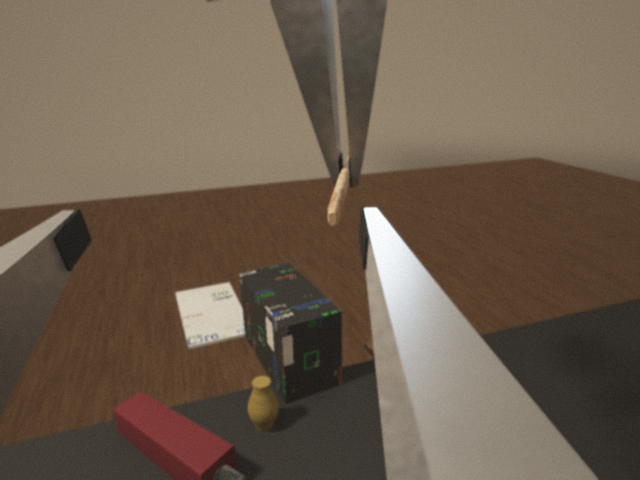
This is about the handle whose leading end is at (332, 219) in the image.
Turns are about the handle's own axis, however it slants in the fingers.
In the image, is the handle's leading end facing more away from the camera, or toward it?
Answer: toward

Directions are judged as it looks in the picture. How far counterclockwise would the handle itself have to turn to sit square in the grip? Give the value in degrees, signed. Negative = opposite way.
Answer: 4
